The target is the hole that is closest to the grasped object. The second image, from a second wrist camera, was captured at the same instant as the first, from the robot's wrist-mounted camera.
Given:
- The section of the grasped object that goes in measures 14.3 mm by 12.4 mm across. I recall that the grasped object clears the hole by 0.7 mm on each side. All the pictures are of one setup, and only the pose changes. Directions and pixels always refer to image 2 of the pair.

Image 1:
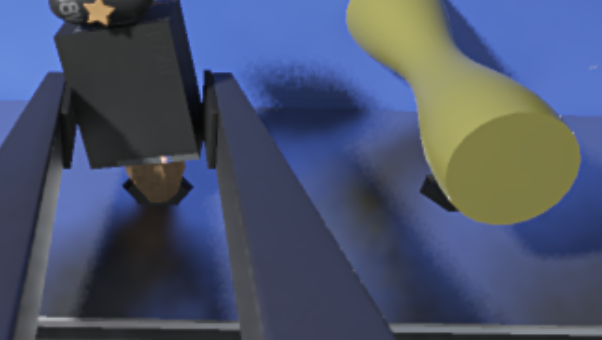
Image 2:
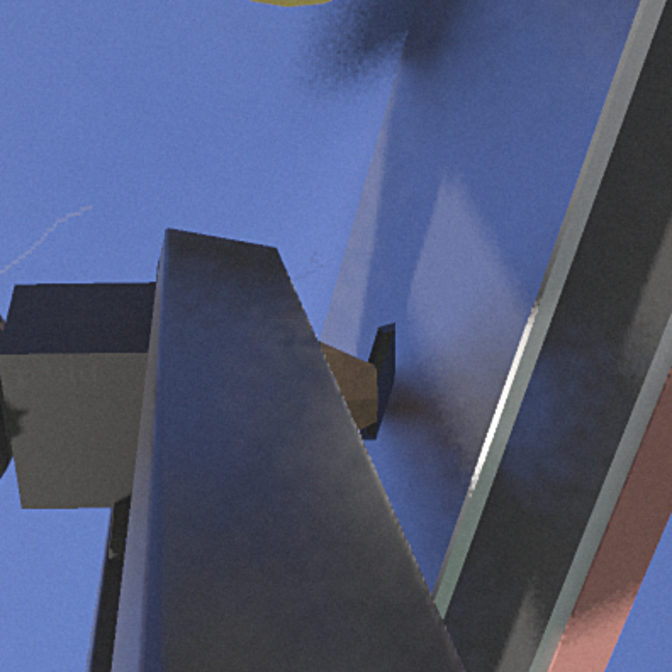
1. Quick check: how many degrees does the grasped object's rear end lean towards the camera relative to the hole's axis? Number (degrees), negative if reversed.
-9

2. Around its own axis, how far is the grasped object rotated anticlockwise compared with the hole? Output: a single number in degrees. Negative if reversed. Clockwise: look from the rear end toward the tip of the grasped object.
-11

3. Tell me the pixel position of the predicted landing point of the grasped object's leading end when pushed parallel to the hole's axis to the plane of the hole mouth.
(383,394)

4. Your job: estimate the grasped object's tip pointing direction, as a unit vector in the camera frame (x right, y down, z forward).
[1.00, -0.01, -0.03]

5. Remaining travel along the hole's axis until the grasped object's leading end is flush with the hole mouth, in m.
0.0011 m

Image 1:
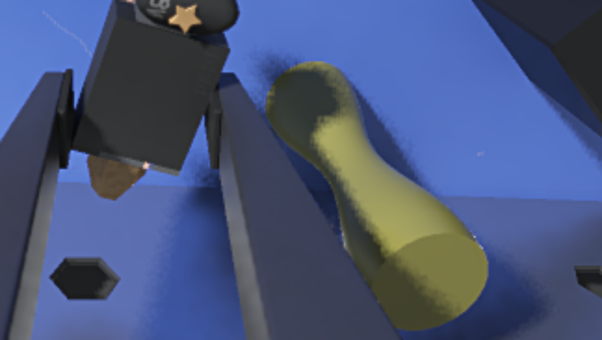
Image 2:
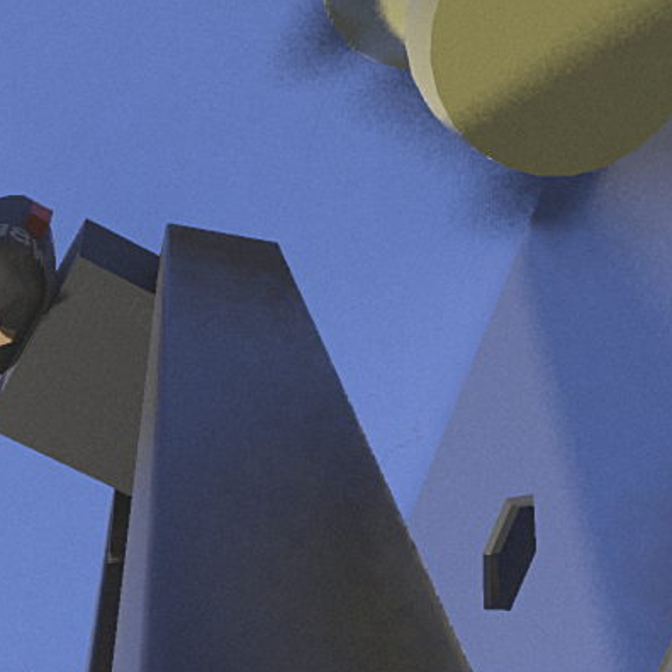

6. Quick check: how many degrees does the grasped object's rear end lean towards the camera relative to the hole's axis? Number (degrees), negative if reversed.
5

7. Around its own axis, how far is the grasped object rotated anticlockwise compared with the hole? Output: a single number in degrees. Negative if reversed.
-4

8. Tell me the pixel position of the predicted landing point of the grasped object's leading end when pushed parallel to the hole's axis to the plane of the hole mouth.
(510,521)

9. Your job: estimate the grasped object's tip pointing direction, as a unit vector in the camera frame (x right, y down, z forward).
[0.87, 0.45, 0.21]

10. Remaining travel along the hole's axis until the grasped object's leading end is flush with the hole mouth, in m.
0.0231 m

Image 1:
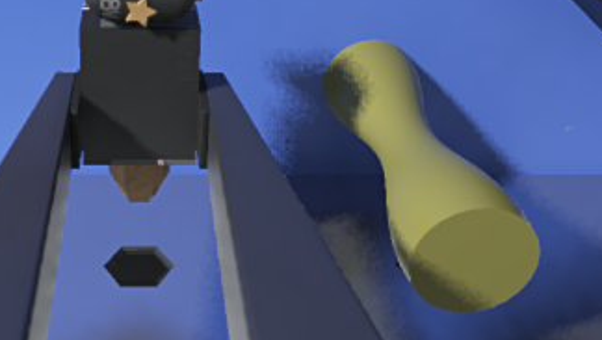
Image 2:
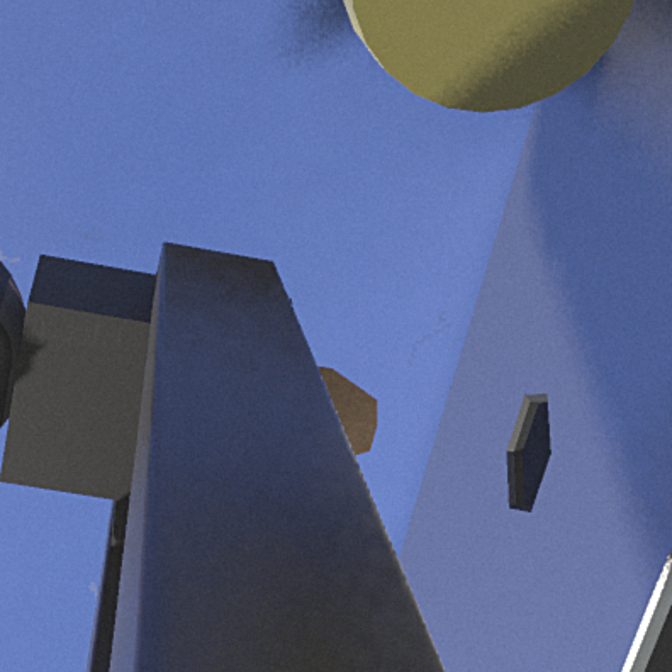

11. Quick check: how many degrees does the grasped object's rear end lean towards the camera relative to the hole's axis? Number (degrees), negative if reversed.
0

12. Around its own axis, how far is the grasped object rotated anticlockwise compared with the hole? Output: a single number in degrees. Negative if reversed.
0

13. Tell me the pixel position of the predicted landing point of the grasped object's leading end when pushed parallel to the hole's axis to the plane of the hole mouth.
(527,452)

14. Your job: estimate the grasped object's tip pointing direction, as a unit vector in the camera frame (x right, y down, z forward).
[0.98, 0.17, 0.10]

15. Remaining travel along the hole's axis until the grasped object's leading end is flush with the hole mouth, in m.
0.0211 m

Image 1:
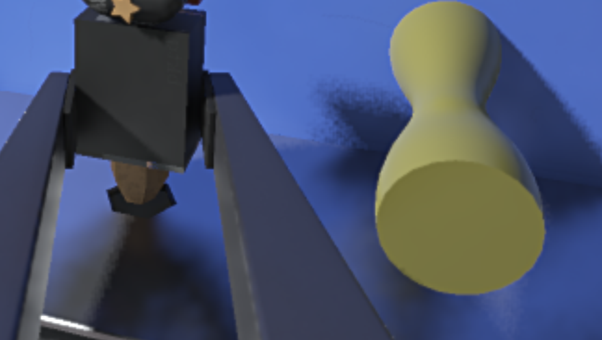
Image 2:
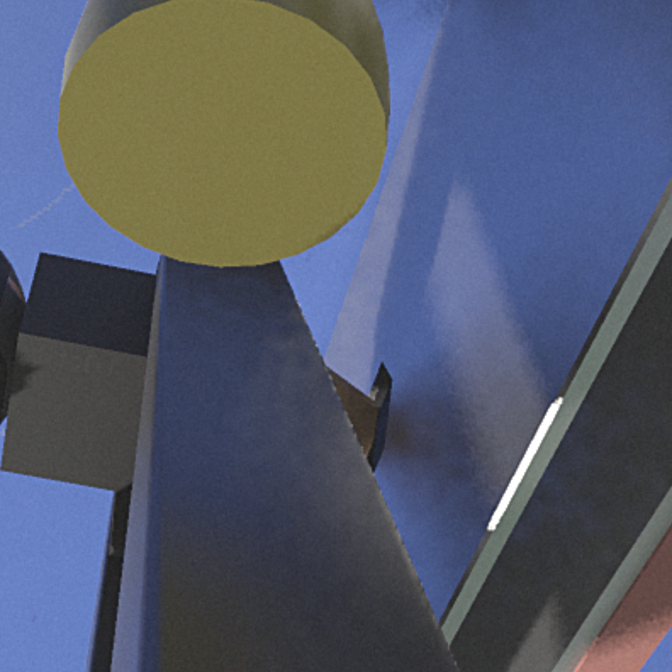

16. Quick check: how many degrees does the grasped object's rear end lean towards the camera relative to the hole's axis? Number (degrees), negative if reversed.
0

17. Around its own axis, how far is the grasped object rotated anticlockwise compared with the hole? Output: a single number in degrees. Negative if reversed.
0

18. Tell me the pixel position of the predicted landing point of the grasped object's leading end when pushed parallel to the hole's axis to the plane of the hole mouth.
(372,429)

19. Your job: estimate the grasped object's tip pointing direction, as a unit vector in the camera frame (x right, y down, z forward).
[0.98, 0.19, 0.08]

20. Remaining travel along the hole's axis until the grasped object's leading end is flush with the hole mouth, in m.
0.0003 m
